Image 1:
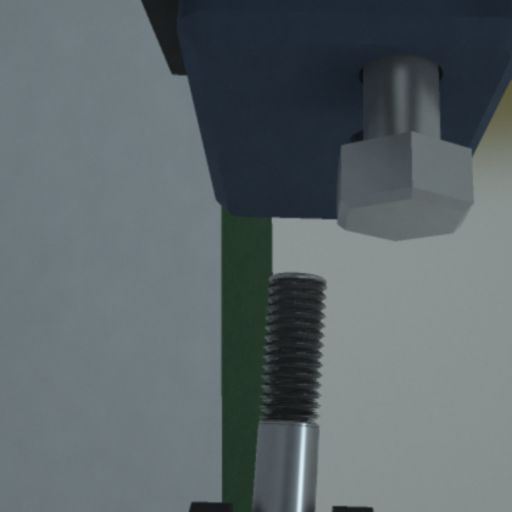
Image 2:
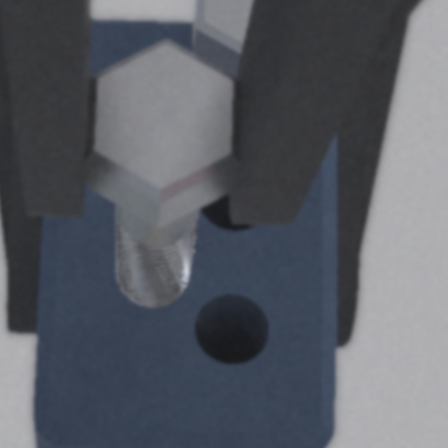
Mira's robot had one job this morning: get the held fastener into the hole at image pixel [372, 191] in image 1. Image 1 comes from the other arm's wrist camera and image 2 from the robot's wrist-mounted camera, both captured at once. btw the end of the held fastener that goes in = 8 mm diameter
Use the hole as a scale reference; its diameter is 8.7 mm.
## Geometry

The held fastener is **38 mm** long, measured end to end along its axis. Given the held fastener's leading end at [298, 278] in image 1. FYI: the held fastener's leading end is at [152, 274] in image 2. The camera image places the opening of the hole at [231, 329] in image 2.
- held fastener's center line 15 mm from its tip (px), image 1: [291, 393]
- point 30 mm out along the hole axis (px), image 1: [372, 410]
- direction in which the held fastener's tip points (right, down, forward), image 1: [0.06, -0.95, 0.30]
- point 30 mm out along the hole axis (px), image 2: [267, 223]
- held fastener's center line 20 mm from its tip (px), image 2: [157, 202]
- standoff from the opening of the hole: 13 mm
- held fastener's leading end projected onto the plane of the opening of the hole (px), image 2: [146, 316]
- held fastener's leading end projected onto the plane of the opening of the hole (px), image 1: [300, 186]

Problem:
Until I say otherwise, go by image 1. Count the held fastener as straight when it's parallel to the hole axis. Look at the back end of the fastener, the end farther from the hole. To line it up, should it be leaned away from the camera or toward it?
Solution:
Toward it

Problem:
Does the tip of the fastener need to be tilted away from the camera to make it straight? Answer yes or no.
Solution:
yes

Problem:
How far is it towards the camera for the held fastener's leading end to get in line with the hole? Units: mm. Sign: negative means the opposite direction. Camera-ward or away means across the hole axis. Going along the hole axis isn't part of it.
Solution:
-2

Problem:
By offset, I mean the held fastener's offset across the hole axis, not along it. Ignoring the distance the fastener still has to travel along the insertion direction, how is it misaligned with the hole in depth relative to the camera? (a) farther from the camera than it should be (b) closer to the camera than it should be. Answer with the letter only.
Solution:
b

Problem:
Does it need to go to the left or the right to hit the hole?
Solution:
right

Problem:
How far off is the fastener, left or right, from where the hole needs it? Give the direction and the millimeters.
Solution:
10 mm left

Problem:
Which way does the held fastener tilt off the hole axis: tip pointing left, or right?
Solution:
right

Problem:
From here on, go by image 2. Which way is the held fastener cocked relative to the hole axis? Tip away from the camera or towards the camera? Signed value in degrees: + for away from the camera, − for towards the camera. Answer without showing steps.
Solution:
3
